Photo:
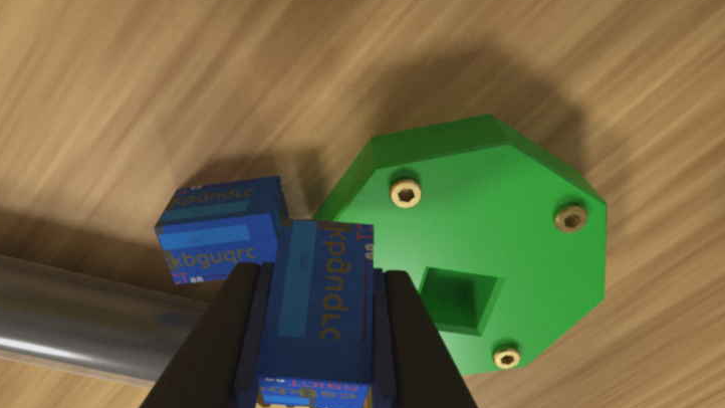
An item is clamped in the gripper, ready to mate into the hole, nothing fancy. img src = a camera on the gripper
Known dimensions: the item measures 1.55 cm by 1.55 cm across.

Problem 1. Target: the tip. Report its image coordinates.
[327, 242]

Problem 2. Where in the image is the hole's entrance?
[454, 302]

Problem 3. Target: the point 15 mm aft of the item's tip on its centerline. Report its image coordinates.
[319, 326]

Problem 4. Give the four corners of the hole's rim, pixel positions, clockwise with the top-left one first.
[429, 270], [499, 280], [478, 332], [412, 323]

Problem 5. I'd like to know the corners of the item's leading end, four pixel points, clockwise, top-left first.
[282, 216], [374, 223], [366, 265], [285, 259]

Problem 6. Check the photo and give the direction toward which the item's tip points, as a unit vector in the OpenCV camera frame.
[0.06, -0.76, 0.65]

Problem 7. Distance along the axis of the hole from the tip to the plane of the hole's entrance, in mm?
13.3 mm

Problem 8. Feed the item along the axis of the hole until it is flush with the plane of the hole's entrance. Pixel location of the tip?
[329, 202]

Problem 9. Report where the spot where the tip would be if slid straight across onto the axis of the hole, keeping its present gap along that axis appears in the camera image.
[468, 350]

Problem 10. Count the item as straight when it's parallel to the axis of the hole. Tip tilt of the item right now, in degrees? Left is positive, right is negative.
-7.2°

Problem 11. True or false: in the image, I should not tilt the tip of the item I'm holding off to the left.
False

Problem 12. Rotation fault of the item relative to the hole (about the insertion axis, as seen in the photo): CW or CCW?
CCW

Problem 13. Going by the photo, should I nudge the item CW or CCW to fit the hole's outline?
Nudge it 6.5° CW.

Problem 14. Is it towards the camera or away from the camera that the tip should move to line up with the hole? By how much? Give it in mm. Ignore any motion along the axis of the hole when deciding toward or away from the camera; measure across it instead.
31.6 mm away

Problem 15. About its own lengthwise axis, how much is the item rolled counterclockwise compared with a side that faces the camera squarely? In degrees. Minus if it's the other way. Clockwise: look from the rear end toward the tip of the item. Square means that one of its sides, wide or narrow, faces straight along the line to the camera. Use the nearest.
+1.1

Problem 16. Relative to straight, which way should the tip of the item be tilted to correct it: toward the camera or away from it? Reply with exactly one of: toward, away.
away

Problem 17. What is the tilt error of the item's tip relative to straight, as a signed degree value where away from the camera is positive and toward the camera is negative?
-22.8°
